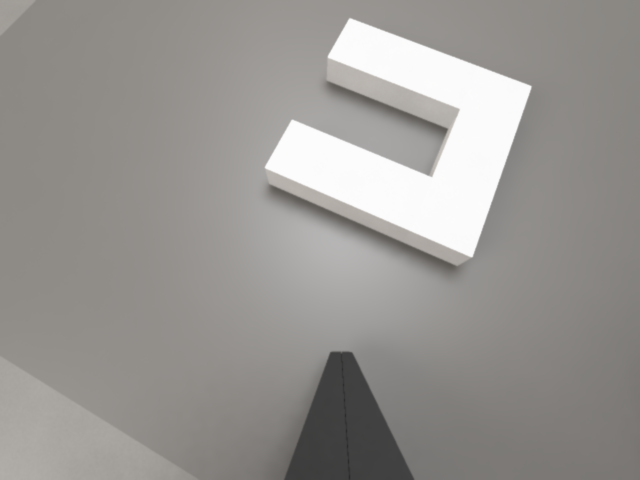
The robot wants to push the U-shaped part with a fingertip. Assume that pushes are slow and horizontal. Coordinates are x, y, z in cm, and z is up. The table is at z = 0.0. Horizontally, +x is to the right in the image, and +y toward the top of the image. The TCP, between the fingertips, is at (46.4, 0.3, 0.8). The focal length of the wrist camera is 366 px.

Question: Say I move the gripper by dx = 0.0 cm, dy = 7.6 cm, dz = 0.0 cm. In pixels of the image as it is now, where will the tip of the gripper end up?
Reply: (336, 162)

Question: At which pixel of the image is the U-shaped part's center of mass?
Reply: (411, 139)

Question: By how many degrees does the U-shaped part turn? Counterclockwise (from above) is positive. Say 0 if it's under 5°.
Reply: -16
